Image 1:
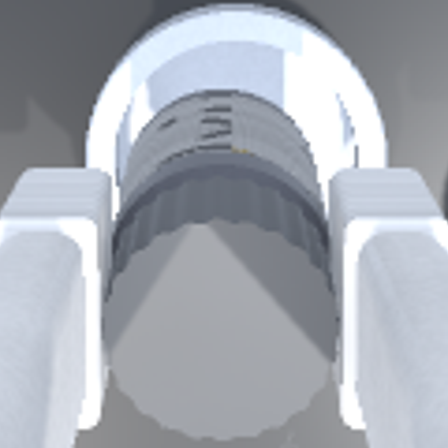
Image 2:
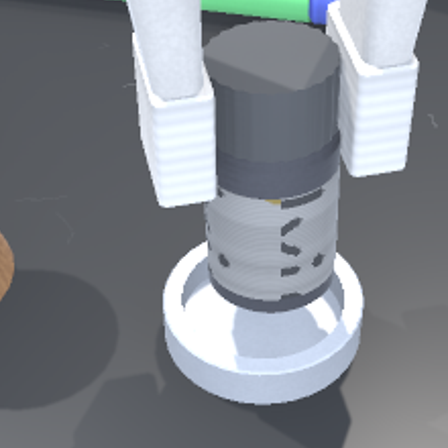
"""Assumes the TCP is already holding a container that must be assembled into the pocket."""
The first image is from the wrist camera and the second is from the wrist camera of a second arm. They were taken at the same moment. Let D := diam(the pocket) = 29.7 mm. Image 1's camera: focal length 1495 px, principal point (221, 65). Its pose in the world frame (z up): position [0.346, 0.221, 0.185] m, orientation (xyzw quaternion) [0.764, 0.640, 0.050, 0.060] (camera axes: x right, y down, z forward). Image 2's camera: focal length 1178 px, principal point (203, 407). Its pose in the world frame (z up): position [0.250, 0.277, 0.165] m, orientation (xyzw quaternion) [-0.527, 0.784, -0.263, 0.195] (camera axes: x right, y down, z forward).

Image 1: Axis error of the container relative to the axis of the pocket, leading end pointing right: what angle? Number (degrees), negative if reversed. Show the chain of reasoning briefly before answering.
Leading end at (221, 176)
30 mm back along its center line: (221, 271)
If it were straight, that would be at (221, 246)
The difference has a component of 0.6 px left
At about 10.11 px/mm, that's 0.6 / 10.11 = 0.1 mm
Its back end leans asin(0.1 / 30) = 0° that way
Final answer: 0
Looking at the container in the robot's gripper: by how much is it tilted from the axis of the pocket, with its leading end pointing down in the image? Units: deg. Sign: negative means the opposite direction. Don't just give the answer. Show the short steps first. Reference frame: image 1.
Leading end at (221, 176)
30 mm back along its center line: (221, 271)
If it were straight, that would be at (221, 246)
The difference has a component of 25.5 px down in the image
At about 9.78 px/mm, that's 25.5 / 9.78 = 2.6 mm
Its back end leans asin(2.6 / 30) = 5° that way, so its leading end points up in the image
Final answer: -5
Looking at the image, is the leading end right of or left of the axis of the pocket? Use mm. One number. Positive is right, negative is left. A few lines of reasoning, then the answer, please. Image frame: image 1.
Leading end at (221, 176), pocket at (236, 161)
Gap along the axis ≈ 3.3 mm
Pushed straight in, it lands at (221, 170)
Its miss has a component of 14.7 px left
Scale that way ≈ 8.28 px/mm
Offset = 14.7 / 8.28 = 1.8 mm
Final answer: -1.8
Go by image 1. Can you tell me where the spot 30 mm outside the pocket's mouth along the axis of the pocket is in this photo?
(239, 227)
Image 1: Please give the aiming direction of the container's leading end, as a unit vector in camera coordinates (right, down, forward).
[0.00, -0.24, 0.97]
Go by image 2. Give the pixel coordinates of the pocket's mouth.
(262, 296)
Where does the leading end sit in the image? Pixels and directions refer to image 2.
(271, 278)
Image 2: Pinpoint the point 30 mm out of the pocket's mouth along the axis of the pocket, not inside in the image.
(264, 168)
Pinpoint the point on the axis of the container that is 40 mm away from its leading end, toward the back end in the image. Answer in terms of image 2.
(270, 82)
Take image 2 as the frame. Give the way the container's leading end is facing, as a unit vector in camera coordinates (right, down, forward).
[0.04, 0.68, 0.73]
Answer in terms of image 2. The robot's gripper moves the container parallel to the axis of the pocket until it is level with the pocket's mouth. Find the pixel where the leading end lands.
(270, 290)
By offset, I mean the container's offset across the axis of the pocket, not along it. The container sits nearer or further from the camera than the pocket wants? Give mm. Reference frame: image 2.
Further, 1.4 mm.
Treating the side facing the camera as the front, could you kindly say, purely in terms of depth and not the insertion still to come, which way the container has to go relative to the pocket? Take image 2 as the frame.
Toward the front
